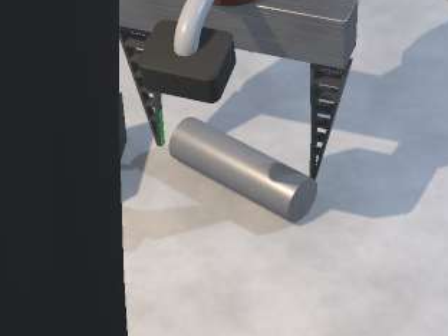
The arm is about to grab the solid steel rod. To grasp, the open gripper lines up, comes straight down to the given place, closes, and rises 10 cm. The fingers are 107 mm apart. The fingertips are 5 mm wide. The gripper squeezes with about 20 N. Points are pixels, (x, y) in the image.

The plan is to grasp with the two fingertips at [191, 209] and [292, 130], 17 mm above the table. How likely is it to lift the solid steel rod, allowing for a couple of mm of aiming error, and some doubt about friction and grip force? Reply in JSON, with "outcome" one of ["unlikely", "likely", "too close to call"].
{"outcome": "likely"}
